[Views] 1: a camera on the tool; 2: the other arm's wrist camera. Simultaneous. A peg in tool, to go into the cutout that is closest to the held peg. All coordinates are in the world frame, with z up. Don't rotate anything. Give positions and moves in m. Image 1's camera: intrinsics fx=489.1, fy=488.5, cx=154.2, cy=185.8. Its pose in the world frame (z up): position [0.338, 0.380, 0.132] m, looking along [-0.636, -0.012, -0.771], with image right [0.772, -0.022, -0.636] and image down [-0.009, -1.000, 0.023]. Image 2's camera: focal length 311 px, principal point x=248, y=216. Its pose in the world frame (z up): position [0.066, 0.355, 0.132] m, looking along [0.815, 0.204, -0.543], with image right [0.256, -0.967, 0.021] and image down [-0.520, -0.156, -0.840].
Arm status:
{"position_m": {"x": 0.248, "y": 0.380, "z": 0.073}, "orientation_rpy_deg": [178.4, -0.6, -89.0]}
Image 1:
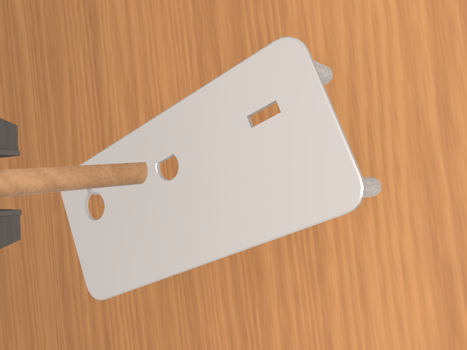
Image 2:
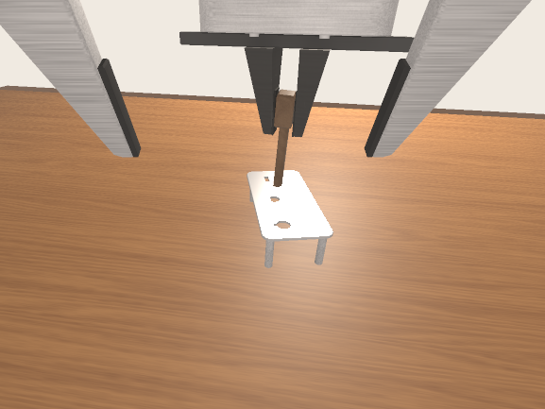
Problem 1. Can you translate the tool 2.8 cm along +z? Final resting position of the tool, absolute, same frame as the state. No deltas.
{"x": 0.248, "y": 0.380, "z": 0.101}
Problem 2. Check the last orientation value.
[178.4, -0.6, -89.0]
